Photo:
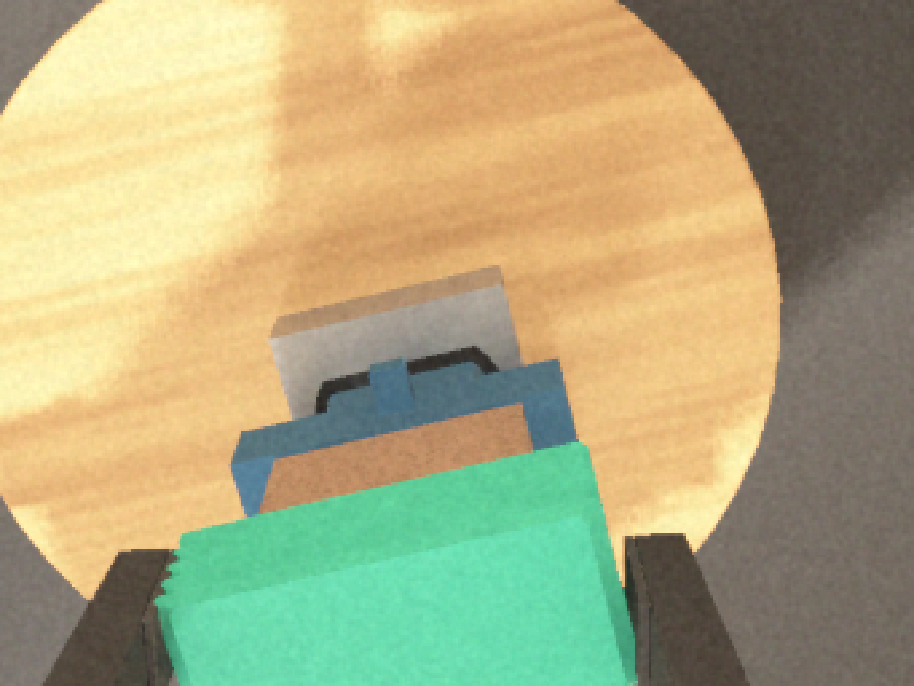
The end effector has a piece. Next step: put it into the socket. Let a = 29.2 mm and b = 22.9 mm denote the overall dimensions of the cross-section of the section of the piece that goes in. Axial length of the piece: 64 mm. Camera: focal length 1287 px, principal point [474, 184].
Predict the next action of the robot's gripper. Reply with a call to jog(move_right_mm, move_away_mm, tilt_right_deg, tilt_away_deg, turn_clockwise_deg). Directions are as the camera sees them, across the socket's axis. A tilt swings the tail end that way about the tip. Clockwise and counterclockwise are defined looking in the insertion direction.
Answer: jog(-0.1, 0.0, 0, 0, 0)

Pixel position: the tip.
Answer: [414, 420]

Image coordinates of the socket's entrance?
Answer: [414, 420]

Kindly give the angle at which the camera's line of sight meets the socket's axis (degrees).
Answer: 25°

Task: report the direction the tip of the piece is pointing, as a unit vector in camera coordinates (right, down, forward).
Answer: [-0.02, -0.24, 0.97]

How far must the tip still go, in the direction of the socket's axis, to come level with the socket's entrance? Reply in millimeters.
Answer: 0.2 mm

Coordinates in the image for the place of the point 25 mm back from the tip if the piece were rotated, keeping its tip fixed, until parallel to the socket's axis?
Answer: [409, 491]

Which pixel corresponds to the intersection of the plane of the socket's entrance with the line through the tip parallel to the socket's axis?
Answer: [414, 420]

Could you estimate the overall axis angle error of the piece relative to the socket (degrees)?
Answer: 0°
